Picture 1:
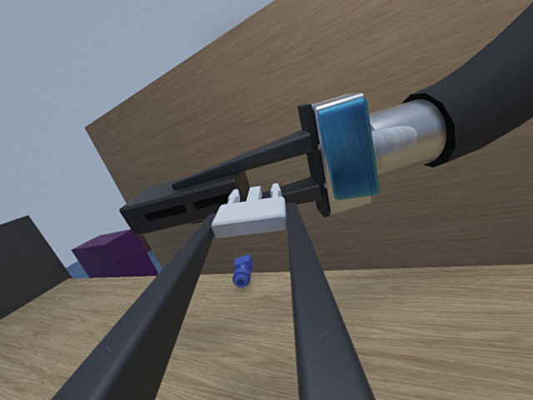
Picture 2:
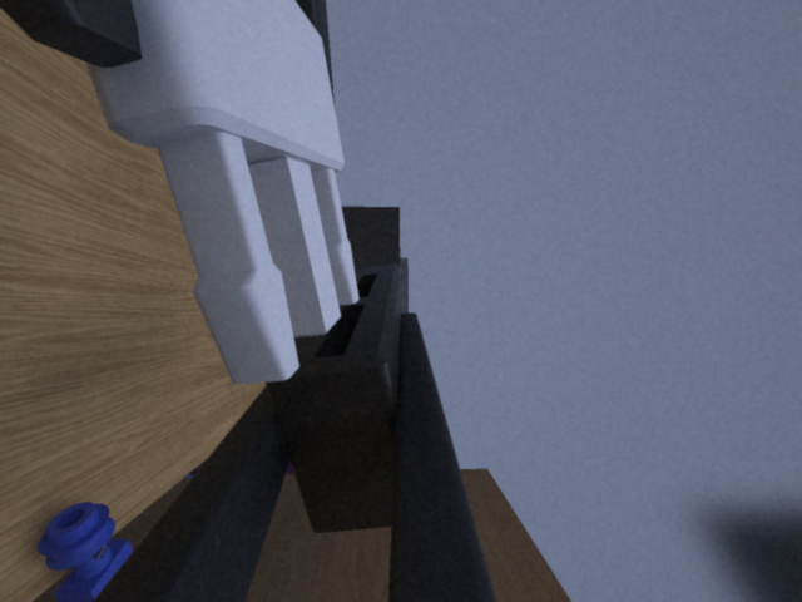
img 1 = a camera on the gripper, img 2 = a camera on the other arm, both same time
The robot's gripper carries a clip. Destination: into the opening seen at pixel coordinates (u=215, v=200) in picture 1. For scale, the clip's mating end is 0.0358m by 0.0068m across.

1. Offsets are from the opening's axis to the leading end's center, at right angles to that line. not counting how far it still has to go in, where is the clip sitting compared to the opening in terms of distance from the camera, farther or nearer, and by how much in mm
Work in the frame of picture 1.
nearer, 25.2 mm
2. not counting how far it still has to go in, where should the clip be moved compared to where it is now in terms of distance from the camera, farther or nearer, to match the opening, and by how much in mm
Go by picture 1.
farther, 25.2 mm
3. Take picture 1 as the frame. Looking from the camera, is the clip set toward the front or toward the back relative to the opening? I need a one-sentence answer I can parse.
It is set toward the front.
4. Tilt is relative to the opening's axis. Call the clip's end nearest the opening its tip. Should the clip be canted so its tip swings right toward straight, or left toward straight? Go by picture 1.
Left
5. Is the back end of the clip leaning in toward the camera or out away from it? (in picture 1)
away
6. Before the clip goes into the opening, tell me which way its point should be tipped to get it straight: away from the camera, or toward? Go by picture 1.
Away
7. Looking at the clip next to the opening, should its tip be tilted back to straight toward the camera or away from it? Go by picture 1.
Its tip should be tilted back away from the camera.
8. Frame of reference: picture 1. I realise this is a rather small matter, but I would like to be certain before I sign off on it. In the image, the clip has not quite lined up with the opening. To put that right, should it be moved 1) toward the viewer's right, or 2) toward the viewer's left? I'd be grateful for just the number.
2
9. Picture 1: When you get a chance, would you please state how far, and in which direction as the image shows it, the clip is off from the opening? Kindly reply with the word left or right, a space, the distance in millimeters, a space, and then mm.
right 27.0 mm
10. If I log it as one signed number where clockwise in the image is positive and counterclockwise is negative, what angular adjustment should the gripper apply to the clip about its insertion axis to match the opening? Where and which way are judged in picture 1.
-5°
